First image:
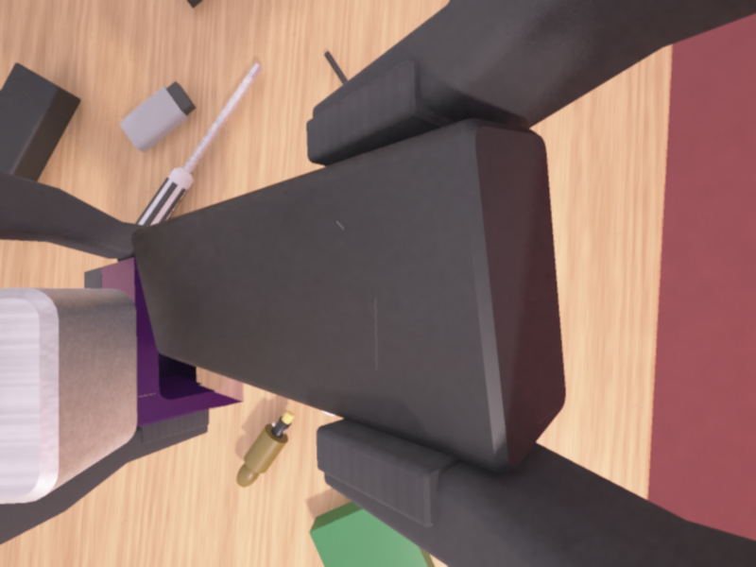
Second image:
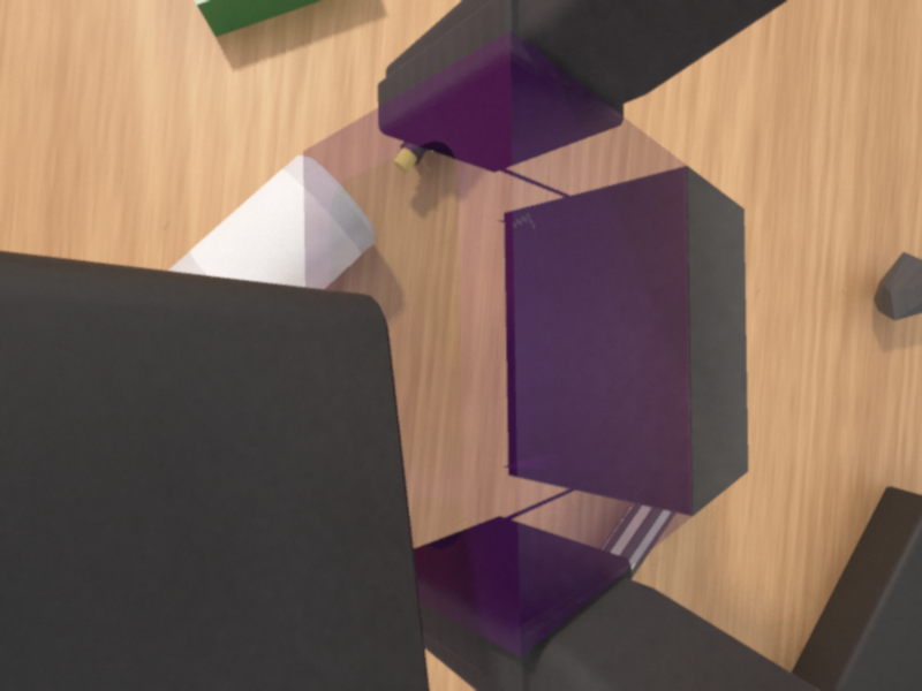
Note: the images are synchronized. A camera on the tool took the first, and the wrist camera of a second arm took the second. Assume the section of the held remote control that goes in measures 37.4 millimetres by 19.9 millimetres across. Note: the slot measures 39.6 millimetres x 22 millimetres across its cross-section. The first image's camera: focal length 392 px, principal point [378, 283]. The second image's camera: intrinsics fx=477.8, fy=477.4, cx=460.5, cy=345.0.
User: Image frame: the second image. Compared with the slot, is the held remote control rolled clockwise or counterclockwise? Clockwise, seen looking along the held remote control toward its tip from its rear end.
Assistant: counterclockwise

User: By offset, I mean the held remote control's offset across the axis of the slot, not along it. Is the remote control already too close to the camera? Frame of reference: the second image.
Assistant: Yes

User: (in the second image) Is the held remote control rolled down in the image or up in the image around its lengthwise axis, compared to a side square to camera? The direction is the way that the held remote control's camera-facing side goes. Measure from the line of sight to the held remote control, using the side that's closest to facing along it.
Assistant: down

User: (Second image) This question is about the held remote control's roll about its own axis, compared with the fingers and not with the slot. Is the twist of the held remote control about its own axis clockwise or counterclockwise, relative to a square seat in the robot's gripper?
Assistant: counterclockwise

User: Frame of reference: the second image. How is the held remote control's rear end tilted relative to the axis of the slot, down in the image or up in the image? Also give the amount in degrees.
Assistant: 1.9° up

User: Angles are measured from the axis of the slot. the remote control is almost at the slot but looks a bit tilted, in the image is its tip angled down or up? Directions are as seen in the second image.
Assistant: its tip is angled down.

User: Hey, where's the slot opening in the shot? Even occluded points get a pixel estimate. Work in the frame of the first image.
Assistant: [193, 336]

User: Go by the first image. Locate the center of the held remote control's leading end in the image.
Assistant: [179, 288]

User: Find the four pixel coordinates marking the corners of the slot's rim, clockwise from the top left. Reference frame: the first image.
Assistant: [156, 277], [223, 277], [226, 388], [159, 402]

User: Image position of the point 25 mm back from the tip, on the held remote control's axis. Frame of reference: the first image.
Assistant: [215, 288]

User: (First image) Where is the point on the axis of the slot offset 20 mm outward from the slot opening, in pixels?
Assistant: [219, 339]

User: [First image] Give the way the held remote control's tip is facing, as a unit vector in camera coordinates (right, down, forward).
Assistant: [-0.72, 0.00, 0.69]

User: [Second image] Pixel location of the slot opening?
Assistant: [386, 346]

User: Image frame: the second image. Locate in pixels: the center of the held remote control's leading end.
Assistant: [341, 548]

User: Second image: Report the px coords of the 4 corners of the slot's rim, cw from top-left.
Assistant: [328, 186], [457, 129], [464, 560], [334, 506]

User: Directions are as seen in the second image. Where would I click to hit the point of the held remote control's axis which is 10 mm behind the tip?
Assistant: [206, 592]

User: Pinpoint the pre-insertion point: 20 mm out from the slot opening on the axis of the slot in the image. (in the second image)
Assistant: [179, 349]

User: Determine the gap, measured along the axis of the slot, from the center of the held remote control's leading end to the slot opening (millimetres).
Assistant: 11.0

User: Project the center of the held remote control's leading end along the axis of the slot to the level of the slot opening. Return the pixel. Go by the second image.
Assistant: [441, 511]

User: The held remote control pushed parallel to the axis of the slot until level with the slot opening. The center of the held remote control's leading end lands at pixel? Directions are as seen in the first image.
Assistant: [166, 289]
